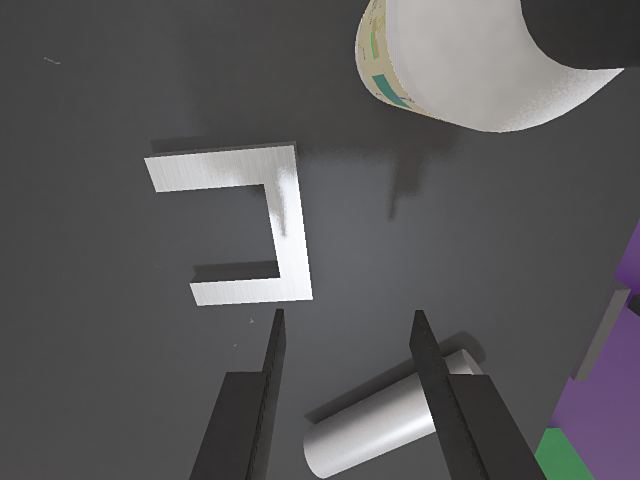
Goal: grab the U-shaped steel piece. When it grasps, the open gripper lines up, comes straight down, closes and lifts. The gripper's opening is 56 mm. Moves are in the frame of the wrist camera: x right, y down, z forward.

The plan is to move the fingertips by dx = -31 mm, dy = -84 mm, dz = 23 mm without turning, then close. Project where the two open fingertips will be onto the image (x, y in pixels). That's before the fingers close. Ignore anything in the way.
(230, 152) and (337, 152)

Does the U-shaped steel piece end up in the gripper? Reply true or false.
false
